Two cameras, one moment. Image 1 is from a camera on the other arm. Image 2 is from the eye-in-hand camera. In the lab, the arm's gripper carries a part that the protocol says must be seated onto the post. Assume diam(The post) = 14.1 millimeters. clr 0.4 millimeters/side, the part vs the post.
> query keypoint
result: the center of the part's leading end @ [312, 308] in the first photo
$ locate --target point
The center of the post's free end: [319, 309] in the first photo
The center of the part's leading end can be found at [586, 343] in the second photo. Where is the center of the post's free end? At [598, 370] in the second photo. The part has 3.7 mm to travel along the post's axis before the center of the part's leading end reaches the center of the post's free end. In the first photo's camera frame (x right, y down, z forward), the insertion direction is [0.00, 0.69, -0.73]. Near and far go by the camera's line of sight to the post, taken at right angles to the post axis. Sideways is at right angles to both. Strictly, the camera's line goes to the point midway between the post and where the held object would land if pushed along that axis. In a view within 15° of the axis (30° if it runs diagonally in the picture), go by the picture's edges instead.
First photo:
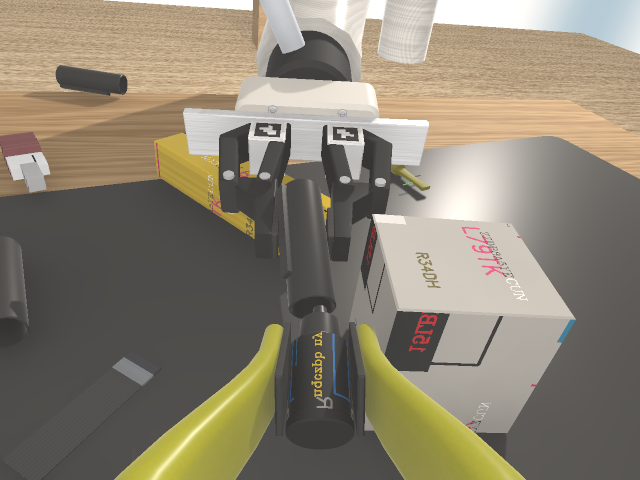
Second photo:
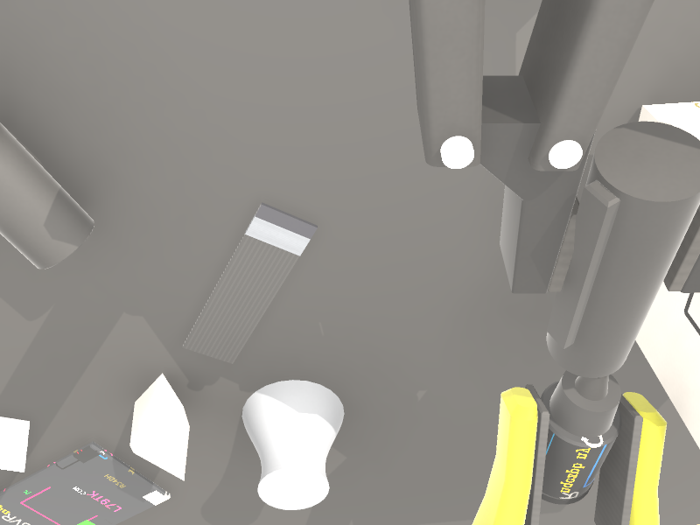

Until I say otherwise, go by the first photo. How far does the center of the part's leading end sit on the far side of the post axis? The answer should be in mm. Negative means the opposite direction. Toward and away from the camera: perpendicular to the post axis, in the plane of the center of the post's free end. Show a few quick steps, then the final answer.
The first photo: leading end at [312, 308], post at [319, 309]
The second photo: leading end at [586, 343], post at [598, 370]
Let g be the gap along the axis, d the offset away from the first photo's camera, and s the offset to the right in the first photo
s ≈ -2.5 mm
In the first photo it looks 0.2 mm out along the axis: 0.78 g - 0.62 d - 0.01 s = 0.2
In the second photo it looks 4.3 mm out along the axis: 0.66 g + 0.66 d + 0.37 s = 4.3
Solving: g = 3.6 mm, d = 4.3 mm
Answer: 4.3

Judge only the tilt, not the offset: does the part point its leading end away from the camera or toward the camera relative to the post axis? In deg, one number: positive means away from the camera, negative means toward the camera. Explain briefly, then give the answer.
Leading end at [312, 308]
50 mm back along its center line: [301, 201]
If it were straight, that would be at [313, 215]
The difference has a component of 14.6 px toward the camera
At about 1.85 px/mm, that's 14.6 / 1.85 = 7.9 mm
Its rear end leans asin(7.9 / 50) = 9° that way, so its leading end points away from the camera
Answer: 9

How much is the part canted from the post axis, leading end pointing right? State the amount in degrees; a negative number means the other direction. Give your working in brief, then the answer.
Leading end at [312, 308]
50 mm back along its center line: [301, 201]
If it were straight, that would be at [313, 215]
The difference has a component of 12.1 px left
At about 2.39 px/mm, that's 12.1 / 2.39 = 5.1 mm
Its rear end leans asin(5.1 / 50) = 6° that way, so its leading end points right
Answer: 6
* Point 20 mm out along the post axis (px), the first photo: [319, 265]
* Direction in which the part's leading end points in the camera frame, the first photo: [0.10, 0.79, -0.60]
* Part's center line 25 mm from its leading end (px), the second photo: [611, 275]
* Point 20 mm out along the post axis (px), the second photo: [626, 308]
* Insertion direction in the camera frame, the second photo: [-0.01, 0.71, 0.70]
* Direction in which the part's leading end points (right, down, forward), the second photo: [0.10, 0.59, 0.80]
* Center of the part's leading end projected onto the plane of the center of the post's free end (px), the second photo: [582, 353]
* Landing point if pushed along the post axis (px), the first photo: [312, 316]

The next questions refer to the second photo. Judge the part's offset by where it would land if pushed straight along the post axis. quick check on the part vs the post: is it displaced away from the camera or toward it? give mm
away from the camera, 2.6 mm

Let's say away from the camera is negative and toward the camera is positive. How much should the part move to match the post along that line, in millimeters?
+2.6 mm
